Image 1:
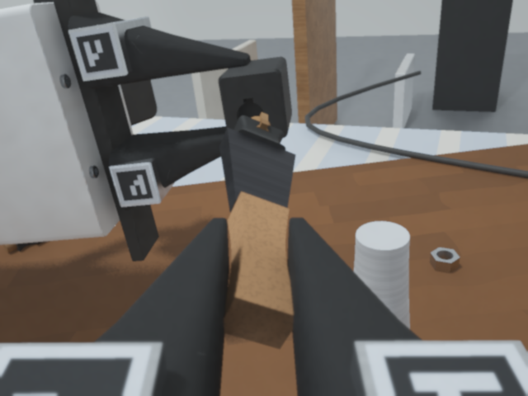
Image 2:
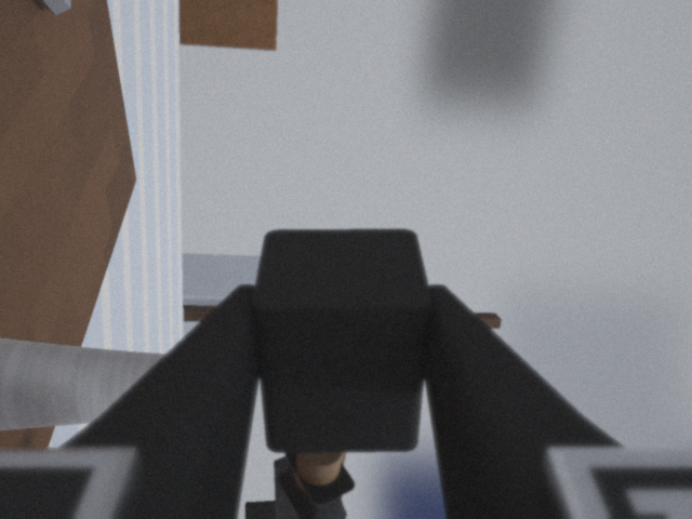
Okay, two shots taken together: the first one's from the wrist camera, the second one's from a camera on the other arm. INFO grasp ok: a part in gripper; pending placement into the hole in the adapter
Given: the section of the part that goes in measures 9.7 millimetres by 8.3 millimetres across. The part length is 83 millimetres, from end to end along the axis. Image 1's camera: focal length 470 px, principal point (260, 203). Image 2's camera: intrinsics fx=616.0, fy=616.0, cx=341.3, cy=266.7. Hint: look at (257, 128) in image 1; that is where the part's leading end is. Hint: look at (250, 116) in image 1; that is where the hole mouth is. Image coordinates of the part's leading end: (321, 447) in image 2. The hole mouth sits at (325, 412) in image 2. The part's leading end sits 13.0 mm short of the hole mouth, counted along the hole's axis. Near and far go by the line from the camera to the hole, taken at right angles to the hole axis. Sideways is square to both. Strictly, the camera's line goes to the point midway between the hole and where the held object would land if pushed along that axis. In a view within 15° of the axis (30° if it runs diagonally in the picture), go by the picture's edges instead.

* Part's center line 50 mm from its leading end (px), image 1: (258, 215)
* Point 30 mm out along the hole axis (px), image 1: (236, 142)
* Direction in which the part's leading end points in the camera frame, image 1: [-0.01, -0.53, 0.85]
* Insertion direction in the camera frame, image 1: [0.11, -0.42, 0.90]
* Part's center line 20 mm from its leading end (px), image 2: (309, 506)
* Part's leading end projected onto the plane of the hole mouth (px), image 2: (320, 395)
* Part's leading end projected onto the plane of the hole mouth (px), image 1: (262, 117)
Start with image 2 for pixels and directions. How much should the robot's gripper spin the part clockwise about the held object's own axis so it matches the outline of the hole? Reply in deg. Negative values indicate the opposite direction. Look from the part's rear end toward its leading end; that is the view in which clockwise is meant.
-32
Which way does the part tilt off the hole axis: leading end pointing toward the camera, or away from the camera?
Toward
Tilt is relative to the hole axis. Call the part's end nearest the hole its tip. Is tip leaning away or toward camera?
toward
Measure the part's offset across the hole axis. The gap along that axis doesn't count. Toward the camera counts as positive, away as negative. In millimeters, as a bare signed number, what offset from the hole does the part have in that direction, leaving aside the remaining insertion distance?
-4
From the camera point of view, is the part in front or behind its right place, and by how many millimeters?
Behind, 4 mm
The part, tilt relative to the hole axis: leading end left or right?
Right
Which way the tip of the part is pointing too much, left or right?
It points too much to the right.
